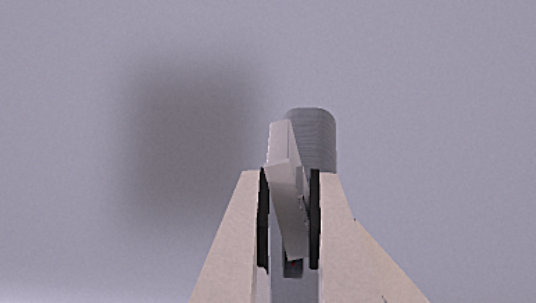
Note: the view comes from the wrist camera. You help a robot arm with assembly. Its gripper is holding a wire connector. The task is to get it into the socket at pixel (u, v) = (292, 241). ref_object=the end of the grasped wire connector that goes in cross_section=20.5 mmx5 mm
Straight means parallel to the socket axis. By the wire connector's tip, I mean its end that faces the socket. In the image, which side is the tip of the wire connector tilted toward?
Left

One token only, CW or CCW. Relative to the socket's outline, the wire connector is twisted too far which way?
CCW

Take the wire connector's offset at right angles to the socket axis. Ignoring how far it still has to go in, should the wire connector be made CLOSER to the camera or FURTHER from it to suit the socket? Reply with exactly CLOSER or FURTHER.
FURTHER

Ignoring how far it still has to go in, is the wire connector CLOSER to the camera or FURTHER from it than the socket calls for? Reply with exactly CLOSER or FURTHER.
CLOSER

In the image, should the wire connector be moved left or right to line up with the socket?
Right

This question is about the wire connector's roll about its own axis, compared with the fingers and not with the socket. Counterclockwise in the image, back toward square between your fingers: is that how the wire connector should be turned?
No
